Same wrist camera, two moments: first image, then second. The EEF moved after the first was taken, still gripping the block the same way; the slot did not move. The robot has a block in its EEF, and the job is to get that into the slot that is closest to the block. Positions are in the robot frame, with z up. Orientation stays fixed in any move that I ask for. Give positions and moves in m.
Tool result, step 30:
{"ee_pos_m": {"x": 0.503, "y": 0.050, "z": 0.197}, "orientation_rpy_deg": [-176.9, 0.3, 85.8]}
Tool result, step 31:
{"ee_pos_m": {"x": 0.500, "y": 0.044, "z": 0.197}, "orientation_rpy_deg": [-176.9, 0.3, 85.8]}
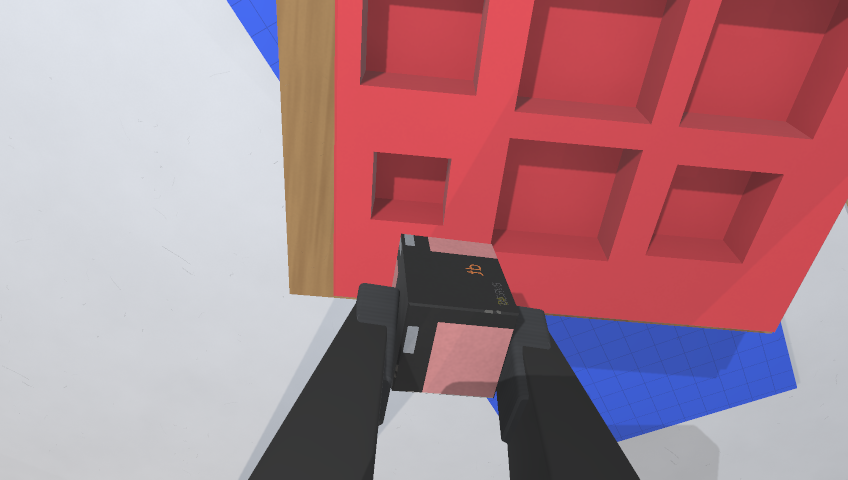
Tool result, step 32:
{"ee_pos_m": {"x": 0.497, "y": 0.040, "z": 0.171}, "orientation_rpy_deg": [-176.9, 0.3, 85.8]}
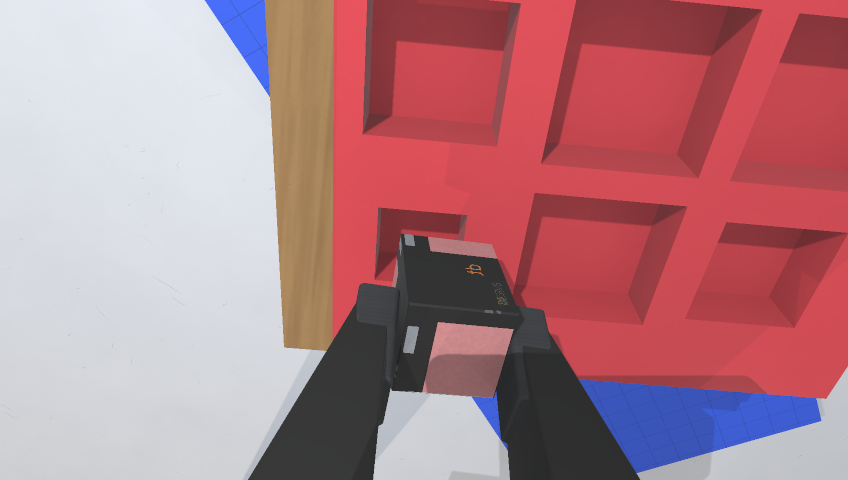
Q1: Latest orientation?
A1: [-176.9, 0.3, 85.8]
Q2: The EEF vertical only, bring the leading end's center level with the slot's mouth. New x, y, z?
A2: {"x": 0.497, "y": 0.040, "z": 0.158}
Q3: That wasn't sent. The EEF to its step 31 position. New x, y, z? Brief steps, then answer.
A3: Now at {"x": 0.497, "y": 0.040, "z": 0.171}
Move by {"x": 0.003, "y": 0.004, "z": 0.026}
x: 0.497 + 0.003 = 0.500
y: 0.040 + 0.004 = 0.044
z: 0.171 + 0.026 = 0.197
Final answer: {"x": 0.500, "y": 0.044, "z": 0.197}
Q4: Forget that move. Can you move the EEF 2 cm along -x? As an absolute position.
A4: {"x": 0.477, "y": 0.040, "z": 0.171}
